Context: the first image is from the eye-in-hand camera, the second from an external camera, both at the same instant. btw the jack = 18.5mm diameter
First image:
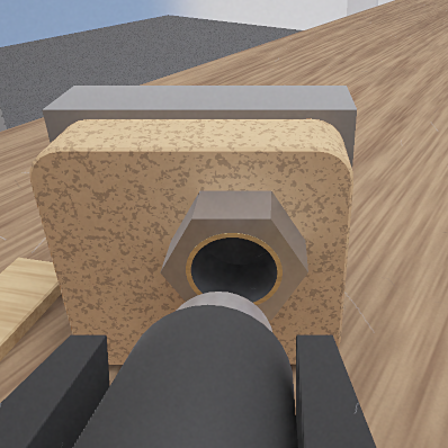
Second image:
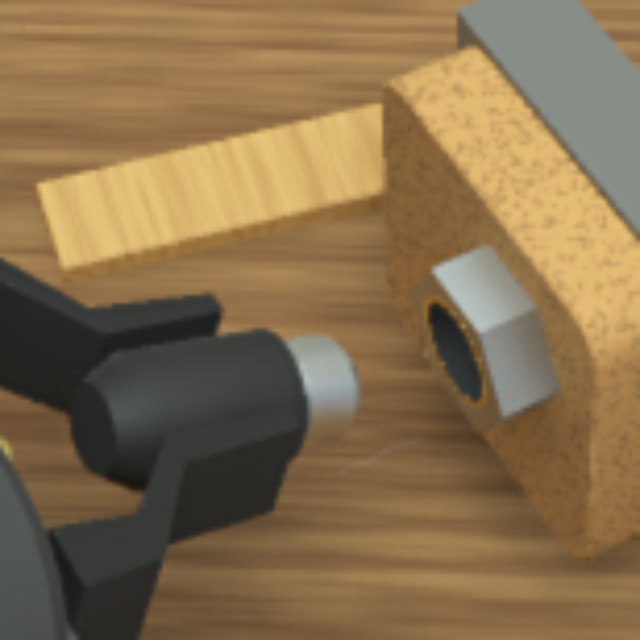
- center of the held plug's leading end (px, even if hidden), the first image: (220, 337)
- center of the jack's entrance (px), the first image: (234, 272)
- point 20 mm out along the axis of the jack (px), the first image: (224, 347)
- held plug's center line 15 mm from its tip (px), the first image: (207, 390)
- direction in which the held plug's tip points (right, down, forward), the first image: [-0.01, -0.10, 0.99]
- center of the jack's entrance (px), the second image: (455, 352)
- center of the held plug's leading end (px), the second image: (339, 384)
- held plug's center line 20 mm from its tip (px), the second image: (238, 402)
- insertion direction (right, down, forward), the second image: [0.90, -0.35, 0.26]
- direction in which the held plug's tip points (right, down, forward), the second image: [0.86, -0.08, 0.50]
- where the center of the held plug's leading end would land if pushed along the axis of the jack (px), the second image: (454, 332)
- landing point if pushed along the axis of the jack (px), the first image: (232, 253)
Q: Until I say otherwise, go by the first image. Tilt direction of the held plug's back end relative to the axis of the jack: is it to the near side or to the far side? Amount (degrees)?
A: 21° to the near side
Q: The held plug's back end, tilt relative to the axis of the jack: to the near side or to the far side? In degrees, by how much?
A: 21° to the near side
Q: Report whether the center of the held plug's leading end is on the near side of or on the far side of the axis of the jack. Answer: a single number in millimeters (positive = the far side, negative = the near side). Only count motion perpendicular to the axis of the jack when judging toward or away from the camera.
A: -5
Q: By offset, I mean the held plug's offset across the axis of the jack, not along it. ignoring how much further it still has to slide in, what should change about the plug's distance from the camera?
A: make it farther
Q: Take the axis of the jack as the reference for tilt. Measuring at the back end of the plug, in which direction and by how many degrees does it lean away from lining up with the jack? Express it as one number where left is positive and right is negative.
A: +3°
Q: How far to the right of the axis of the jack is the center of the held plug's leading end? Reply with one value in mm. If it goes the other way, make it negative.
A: -1
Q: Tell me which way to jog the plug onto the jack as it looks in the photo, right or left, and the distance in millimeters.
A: Right, 1 millimeter
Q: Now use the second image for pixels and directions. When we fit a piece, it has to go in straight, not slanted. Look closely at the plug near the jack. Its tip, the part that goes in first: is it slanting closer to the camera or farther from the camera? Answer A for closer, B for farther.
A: B
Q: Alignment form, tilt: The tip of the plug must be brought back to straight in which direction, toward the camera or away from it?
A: The tip must be brought back 18° toward the camera.
